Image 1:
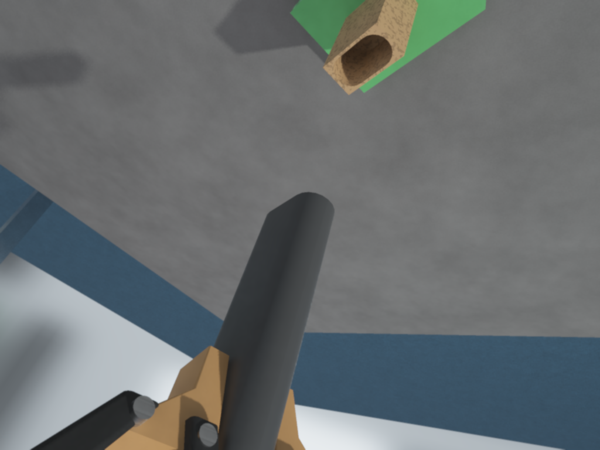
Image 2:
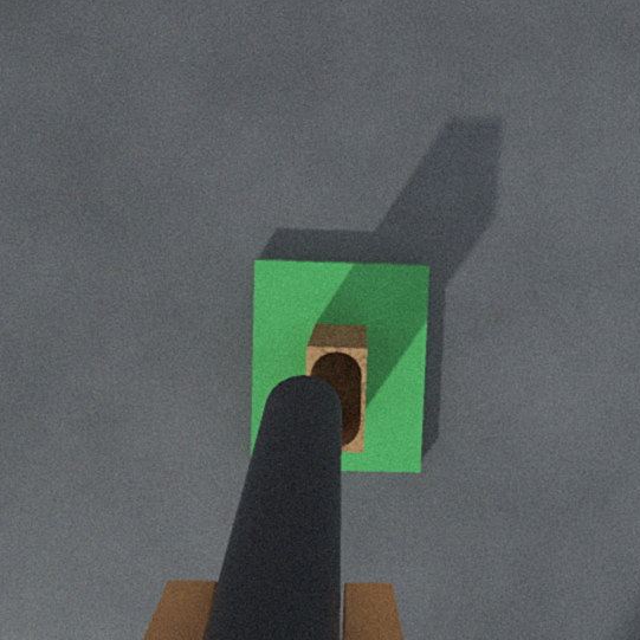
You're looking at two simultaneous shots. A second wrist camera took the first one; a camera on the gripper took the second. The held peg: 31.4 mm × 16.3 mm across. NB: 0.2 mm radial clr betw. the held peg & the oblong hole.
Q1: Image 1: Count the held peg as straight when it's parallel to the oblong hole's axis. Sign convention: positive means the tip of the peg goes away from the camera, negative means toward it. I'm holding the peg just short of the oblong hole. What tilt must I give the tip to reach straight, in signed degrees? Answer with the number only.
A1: -6
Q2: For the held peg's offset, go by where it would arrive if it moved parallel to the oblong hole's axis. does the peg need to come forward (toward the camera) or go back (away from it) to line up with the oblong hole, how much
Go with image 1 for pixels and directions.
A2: forward, 12.6 mm
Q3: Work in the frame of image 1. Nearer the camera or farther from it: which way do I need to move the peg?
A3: Nearer the camera.
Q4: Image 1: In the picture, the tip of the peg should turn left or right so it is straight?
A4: right
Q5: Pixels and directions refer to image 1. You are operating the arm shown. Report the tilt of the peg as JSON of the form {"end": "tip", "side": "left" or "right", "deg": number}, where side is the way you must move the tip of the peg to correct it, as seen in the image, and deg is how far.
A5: {"end": "tip", "side": "right", "deg": 2}
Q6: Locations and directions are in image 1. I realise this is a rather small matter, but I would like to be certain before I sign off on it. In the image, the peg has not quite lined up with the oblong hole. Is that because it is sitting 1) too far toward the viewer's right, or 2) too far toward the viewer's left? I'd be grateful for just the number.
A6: 2
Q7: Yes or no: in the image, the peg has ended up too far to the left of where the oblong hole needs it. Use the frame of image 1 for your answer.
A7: Yes
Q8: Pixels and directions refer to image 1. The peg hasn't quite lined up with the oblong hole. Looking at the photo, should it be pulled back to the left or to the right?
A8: It should be pulled back to the right.
